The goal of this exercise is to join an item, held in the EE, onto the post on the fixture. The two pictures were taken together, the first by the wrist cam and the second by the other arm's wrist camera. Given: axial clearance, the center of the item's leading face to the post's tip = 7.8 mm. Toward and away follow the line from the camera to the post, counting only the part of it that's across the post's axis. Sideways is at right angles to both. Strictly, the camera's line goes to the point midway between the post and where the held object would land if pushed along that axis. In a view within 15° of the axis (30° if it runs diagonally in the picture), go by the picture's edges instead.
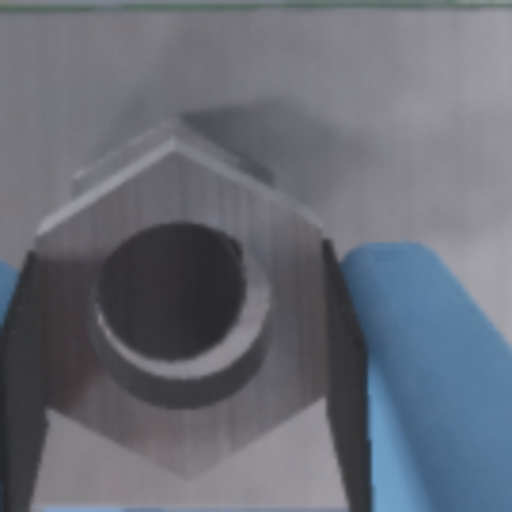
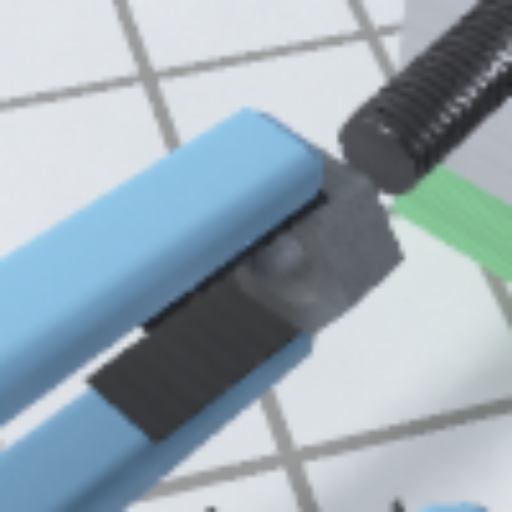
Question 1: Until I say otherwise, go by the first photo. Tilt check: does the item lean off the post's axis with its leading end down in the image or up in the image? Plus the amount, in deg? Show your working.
Leading end at (181,290)
10 mm back along its center line: (181,320)
If it were straight, that would be at (180,314)
The difference has a component of 6.1 px down in the image
At about 18.32 px/mm, that's 6.1 / 18.32 = 0.3 mm
Its back end leans asin(0.3 / 10) = 2° that way, so its leading end points up in the image
Answer: up, 2 deg
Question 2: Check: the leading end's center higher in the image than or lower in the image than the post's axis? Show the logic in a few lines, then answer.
Leading end at (181,290), post at (170,288)
Gap along the axis ≈ 7.8 mm
Pushed straight on, it lands at (182,274)
Its miss has a component of 13.4 px up in the image
Scale that way ≈ 15.78 px/mm
Offset = 13.4 / 15.78 = 0.8 mm
Answer: higher
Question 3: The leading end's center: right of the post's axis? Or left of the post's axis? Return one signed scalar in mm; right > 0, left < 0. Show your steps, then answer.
Leading end at (181,290), post at (170,288)
Gap along the axis ≈ 7.8 mm
Pushed straight on, it lands at (182,274)
Its miss has a component of 12.0 px right
Scale that way ≈ 15.69 px/mm
Offset = 12.0 / 15.69 = 0.8 mm
Answer: 0.8
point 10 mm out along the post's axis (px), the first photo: (168,310)
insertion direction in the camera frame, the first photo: [0.05, 0.04, 1.00]
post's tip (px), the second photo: (374,158)
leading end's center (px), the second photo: (333,211)
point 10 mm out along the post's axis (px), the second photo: (312,215)
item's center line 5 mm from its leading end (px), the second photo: (300,240)
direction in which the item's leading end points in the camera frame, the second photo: [0.67, -0.56, 0.48]
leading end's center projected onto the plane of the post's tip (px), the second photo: (380,167)
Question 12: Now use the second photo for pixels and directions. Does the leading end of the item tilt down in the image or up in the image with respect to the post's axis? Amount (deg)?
down, 2 deg
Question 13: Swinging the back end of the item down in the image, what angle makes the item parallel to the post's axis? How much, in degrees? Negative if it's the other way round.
2
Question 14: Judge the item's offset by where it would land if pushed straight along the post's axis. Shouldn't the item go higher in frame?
Yes
